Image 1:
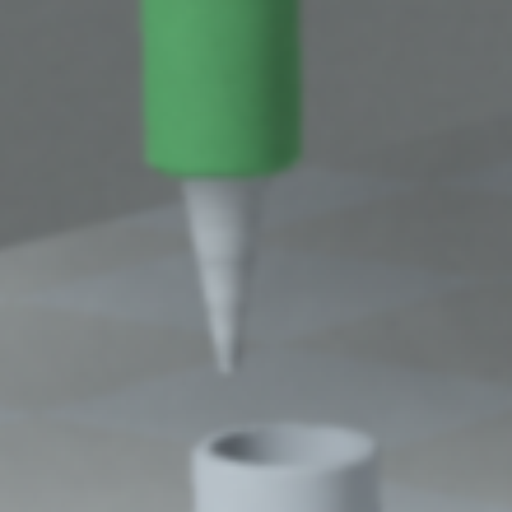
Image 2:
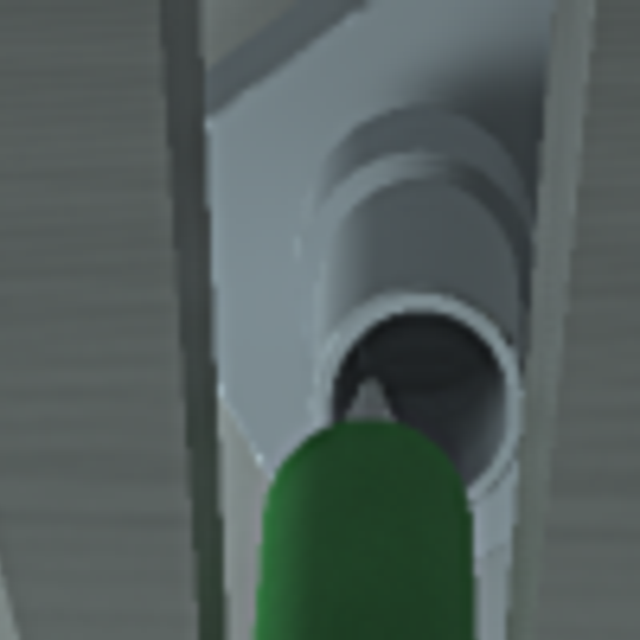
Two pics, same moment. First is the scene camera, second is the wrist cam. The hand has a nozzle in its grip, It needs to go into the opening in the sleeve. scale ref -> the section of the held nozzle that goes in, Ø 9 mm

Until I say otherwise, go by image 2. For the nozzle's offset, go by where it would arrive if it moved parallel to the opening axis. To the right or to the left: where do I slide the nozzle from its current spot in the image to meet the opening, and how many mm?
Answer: To the right, 4.1 mm
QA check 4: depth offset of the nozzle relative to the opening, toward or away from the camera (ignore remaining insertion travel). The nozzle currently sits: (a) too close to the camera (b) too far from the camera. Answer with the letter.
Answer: a
